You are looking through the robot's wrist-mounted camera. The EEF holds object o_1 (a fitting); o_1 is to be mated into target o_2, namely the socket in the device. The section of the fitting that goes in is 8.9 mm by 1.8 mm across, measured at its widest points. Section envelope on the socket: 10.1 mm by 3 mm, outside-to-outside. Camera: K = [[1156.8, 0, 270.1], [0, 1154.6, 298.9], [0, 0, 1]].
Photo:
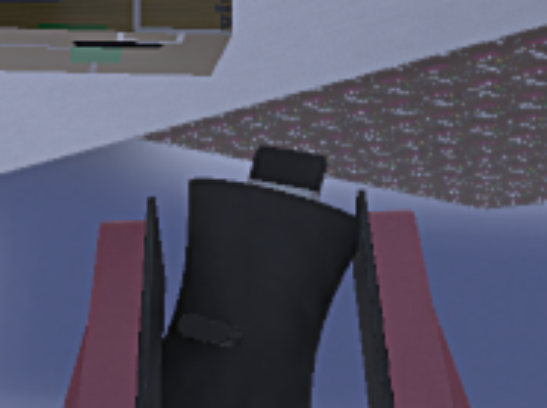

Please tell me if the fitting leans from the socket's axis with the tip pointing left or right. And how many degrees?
right, 16°
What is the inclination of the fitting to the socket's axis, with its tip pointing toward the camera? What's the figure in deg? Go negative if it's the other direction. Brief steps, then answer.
If it were straight, the fitting would be seen about 81° from end-on
It's seen about 78° from end-on
Its back end leans 81 - 78 = 3° toward the camera, so its tip points away from the camera
=> -3
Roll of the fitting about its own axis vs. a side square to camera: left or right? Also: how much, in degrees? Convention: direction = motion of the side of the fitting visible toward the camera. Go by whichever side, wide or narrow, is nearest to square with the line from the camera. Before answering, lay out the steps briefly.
Across its tip, its midline runs from (259, 146) to (326, 157)
Square to the camera, that would run from (257, 142) to (328, 161)
So it's rolled about 23° left
=> left, 23°
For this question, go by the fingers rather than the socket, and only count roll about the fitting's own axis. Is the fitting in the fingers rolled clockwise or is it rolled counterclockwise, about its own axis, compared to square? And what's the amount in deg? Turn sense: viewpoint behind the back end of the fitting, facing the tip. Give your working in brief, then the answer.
Across its tip, its midline runs from (259, 146) to (326, 157)
Square in the fingers, that would run from (257, 142) to (328, 161)
So it's rolled about 22° counterclockwise
=> counterclockwise, 22°
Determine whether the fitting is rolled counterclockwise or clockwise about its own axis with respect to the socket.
counterclockwise
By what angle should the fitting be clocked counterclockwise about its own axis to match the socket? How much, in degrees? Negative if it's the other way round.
-32
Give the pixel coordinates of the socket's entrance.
(117, 44)
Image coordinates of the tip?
(292, 151)
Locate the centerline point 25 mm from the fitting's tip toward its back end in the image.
(236, 365)
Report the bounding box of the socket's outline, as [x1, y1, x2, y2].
[72, 40, 162, 48]
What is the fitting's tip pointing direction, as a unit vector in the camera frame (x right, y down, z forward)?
[0.25, -0.96, 0.08]
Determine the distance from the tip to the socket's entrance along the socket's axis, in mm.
12.2 mm
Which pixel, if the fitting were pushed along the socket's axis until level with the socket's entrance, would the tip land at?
(290, 44)
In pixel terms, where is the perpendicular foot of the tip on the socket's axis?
(119, 152)
